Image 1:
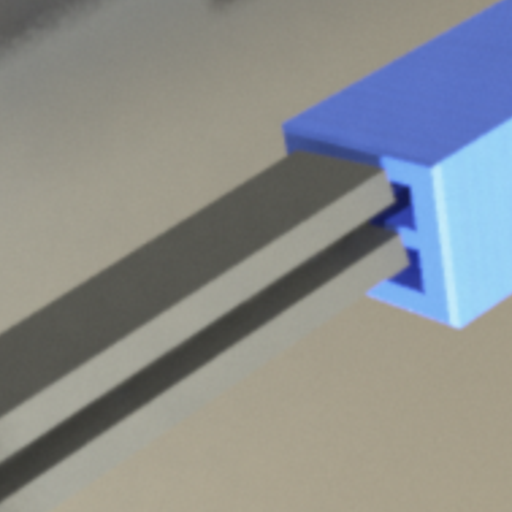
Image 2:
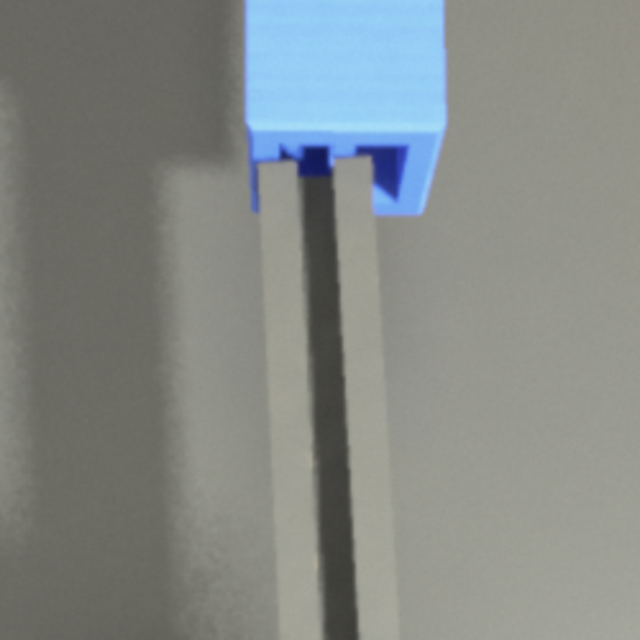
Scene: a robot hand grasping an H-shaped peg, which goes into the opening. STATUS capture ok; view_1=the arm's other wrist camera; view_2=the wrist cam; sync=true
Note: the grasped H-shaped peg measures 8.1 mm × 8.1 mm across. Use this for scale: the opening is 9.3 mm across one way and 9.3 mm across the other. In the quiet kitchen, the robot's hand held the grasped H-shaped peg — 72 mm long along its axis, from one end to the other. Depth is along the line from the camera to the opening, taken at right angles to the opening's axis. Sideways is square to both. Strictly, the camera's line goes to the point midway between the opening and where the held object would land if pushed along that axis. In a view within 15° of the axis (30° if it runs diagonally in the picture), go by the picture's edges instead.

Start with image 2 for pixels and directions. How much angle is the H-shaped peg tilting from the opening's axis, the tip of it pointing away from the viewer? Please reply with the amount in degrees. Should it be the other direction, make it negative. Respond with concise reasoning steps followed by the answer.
If it were straight, the H-shaped peg would be seen about 64° from end-on
It's seen about 65° from end-on
Its tail end leans 65 - 64 = 1° away from the viewer, so its tip points toward the viewer
So: -1
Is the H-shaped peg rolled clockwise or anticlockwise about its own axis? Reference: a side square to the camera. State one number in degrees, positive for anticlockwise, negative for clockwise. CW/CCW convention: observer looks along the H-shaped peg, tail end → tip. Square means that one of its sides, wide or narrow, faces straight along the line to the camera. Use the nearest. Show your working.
Across its tip, its midline runs from [261, 185] to [370, 178]
Square to the camera, that would run from [261, 184] to [370, 178]
So it's rolled about 0°
So: 0
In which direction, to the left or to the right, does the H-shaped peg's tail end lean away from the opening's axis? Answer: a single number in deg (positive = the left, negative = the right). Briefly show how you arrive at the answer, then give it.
Tip at [316, 181]
30 mm back along its center line: [337, 579]
If it were straight, that would be at [318, 579]
The difference has a component of 18.3 px to the right
At about 14.0 px/mm, that's 18.3 / 14.0 = 1.3 mm
Its tail end leans asin(1.3 / 30) = 2° that way, so its tip points to the left
So: -2
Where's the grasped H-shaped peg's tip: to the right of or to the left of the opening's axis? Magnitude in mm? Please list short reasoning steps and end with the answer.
Tip at [316, 181], opening at [341, 175]
Gap along the axis ≈ 0.4 mm
Pushed straight in, it lands at [316, 176]
Its miss has a component of 25.2 px to the left
Scale that way ≈ 13.4 px/mm
Offset = 25.2 / 13.4 = 1.9 mm
So: Left, 1.9 mm
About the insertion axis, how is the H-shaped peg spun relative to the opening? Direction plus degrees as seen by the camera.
CCW 3°
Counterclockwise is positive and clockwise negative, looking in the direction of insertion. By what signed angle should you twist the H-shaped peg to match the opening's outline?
-3°
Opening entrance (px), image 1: [363, 224]
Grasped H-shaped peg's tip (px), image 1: [354, 203]
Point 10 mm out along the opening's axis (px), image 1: [270, 281]
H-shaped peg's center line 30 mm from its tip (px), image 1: [49, 402]
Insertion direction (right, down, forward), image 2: [-0.01, -0.99, 0.14]
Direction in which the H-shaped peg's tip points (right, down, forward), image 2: [-0.05, -0.99, 0.12]
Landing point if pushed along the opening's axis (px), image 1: [357, 201]
